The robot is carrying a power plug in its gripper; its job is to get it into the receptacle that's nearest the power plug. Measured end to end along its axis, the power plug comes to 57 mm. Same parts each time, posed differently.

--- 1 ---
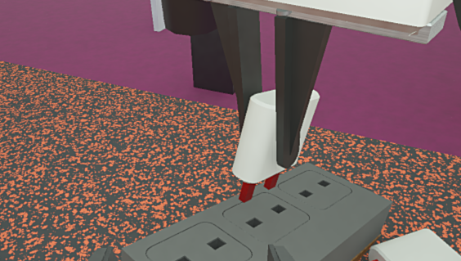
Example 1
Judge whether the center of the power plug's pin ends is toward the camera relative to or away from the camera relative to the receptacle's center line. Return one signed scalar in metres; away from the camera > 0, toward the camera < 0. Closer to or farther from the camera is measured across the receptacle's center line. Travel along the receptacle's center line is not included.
0.0024
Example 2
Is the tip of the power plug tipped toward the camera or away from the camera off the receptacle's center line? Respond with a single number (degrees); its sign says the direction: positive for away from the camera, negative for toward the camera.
3
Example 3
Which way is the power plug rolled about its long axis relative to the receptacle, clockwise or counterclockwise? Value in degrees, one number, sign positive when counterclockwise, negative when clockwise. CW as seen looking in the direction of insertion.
1
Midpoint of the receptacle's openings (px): (266,215)
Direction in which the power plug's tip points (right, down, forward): [-0.18, 0.84, 0.51]
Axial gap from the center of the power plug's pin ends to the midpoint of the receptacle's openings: 0.0109 m

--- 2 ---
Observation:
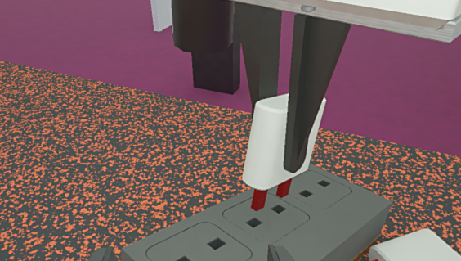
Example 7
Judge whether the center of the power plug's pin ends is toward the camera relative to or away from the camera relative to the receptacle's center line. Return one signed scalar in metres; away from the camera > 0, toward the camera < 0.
0.0000
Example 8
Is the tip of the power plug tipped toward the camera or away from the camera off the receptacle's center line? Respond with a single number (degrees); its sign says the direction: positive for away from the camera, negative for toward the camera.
0
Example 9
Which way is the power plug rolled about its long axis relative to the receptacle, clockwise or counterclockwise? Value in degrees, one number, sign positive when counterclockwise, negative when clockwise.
0
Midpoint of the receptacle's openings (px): (266,215)
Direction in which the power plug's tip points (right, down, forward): [-0.11, 0.88, 0.46]
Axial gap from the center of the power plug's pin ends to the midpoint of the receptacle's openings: 0.0089 m

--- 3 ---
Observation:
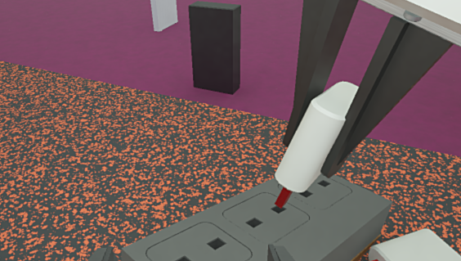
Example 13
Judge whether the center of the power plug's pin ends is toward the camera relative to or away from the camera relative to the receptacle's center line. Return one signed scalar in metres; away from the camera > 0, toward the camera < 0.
-0.0045
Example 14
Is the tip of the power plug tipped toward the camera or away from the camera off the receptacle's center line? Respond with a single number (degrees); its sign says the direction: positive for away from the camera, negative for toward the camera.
7
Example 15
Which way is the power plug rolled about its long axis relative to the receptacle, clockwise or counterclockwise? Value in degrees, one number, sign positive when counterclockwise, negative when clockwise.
12
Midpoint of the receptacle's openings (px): (266,215)
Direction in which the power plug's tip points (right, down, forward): [-0.27, 0.76, 0.59]
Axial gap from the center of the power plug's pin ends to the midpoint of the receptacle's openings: 0.0186 m

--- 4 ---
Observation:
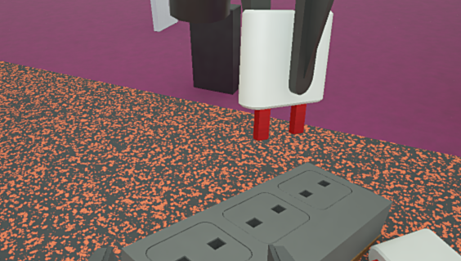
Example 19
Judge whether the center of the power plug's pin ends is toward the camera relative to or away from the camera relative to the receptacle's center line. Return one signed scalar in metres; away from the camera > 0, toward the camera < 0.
-0.0008
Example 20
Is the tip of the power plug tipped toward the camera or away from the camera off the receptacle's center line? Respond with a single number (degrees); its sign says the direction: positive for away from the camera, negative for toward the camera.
-4
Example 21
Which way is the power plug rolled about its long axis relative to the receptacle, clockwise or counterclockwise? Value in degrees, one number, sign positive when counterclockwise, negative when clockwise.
-15
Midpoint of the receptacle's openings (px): (266,215)
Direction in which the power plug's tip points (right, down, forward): [-0.01, 0.93, 0.37]
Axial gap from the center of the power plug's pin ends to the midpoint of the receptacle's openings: 0.0468 m

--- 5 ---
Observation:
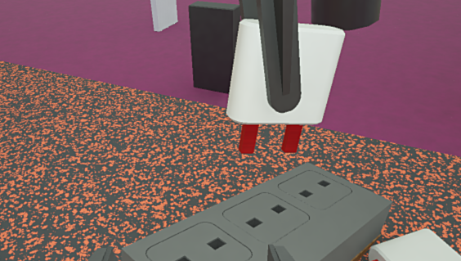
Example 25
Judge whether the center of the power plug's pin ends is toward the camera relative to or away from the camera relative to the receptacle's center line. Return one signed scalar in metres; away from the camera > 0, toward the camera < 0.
-0.0116
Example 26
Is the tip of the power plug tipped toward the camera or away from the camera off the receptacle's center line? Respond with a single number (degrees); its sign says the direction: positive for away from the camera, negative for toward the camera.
0
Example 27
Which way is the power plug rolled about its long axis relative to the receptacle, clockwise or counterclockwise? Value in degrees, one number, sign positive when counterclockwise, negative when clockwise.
-29
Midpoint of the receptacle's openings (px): (266,215)
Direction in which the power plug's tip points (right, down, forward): [-0.11, 0.88, 0.46]
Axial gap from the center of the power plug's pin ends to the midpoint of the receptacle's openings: 0.0422 m

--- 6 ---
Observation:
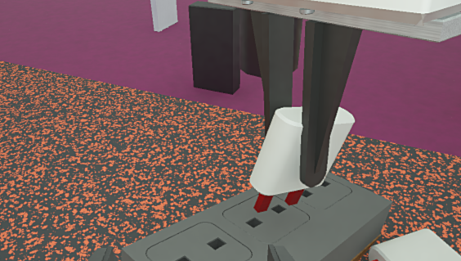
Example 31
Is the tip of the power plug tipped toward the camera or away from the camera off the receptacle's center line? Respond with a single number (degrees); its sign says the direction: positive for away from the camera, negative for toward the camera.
5
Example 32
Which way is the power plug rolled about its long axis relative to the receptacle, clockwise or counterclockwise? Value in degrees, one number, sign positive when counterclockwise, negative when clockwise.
-14
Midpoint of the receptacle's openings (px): (266,215)
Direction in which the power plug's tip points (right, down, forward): [-0.23, 0.80, 0.55]
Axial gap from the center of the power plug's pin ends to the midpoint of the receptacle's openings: 0.0064 m
